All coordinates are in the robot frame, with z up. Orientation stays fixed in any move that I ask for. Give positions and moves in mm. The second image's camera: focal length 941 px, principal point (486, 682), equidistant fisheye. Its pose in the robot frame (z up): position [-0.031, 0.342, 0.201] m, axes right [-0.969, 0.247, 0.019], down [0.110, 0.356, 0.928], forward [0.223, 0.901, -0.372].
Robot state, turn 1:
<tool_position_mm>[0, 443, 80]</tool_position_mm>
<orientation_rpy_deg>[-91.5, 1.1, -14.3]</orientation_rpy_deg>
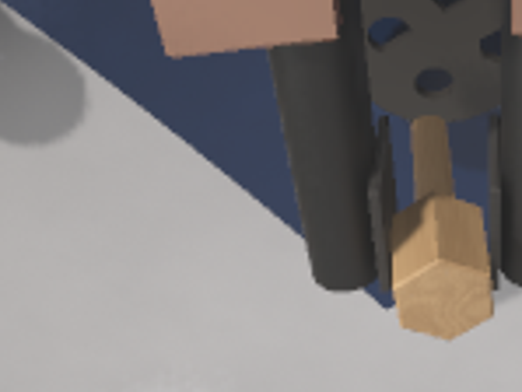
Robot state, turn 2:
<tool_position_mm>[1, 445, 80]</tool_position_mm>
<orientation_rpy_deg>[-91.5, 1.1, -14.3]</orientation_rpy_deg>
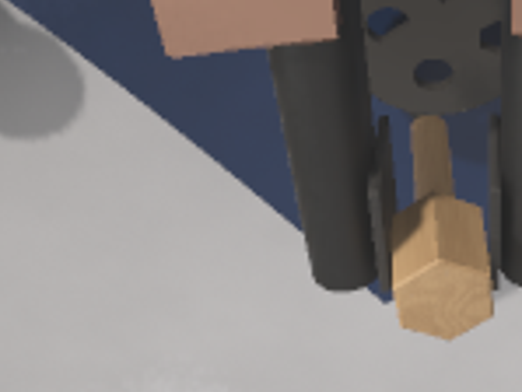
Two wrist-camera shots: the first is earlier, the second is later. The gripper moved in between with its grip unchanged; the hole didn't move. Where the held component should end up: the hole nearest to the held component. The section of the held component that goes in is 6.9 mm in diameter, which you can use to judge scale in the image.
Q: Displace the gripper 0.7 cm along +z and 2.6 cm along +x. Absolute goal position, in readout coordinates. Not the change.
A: [27, 445, 87]
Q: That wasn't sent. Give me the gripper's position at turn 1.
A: [0, 443, 80]
